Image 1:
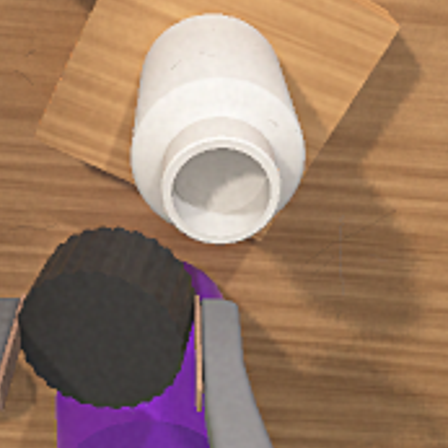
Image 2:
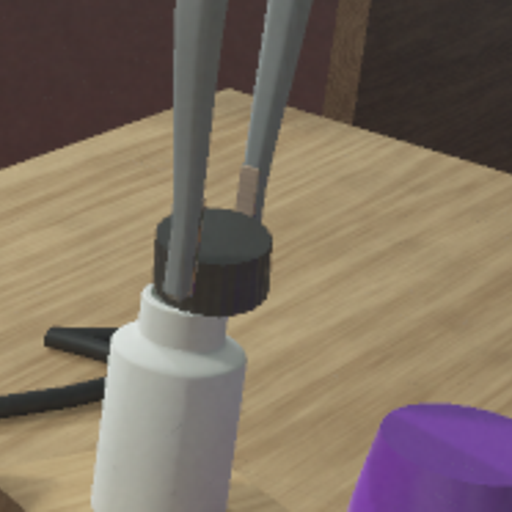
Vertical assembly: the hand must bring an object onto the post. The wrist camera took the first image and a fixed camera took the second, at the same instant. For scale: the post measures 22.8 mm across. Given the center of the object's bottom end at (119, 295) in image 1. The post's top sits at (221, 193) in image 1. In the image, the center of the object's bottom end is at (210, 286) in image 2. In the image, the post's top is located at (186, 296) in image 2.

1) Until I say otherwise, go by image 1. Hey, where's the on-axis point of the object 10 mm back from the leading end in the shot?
(105, 327)
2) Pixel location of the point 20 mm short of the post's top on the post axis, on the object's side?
(226, 248)
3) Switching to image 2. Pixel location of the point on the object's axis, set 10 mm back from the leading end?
(212, 251)
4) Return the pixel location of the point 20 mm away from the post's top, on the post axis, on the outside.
(195, 223)
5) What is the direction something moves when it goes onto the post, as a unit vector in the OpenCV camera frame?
[-0.11, 0.97, 0.20]
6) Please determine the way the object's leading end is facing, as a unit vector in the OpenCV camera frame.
[-0.02, 0.94, 0.34]
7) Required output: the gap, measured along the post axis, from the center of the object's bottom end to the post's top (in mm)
12.8
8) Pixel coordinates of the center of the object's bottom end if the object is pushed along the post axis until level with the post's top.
(204, 334)
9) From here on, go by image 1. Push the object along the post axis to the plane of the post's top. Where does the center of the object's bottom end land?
(123, 258)
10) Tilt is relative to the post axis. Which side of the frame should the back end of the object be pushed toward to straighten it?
Right
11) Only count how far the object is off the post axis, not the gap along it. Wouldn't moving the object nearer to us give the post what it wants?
Yes
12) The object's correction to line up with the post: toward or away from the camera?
Toward
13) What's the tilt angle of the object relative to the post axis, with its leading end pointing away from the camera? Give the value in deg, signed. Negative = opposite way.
-0.4
